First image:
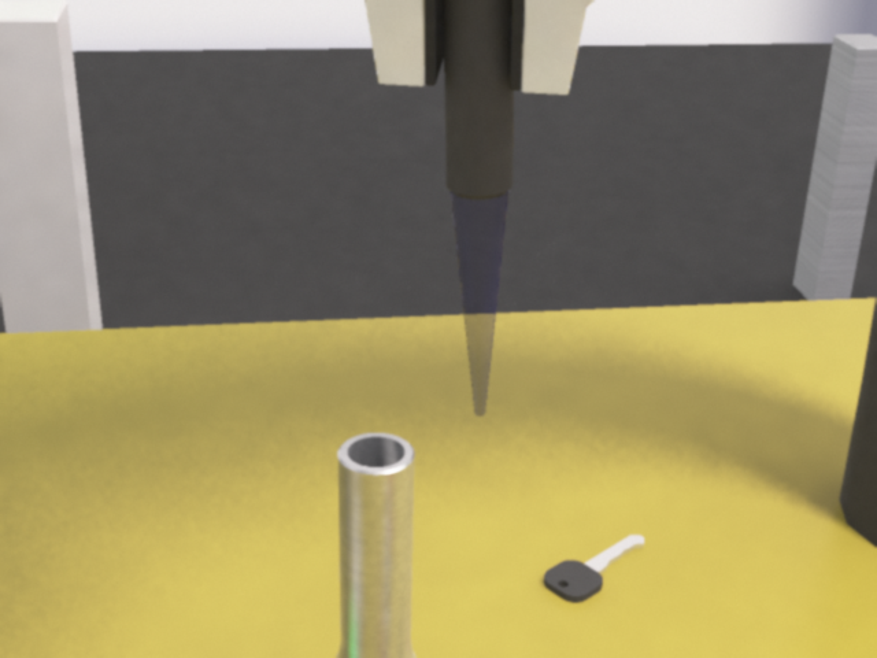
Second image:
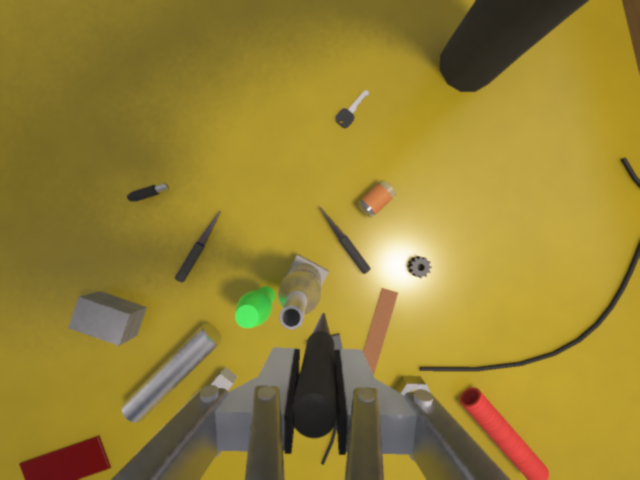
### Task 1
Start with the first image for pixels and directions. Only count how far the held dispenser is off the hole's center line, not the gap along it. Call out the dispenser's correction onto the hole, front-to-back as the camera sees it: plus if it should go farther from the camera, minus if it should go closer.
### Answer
-2.0 mm
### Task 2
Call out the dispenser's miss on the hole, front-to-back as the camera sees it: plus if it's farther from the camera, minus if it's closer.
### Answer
+2.0 mm
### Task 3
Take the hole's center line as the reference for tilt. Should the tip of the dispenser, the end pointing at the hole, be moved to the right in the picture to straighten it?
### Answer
No
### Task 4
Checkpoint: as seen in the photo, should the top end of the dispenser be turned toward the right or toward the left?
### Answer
right
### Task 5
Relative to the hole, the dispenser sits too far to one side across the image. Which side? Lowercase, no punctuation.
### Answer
right
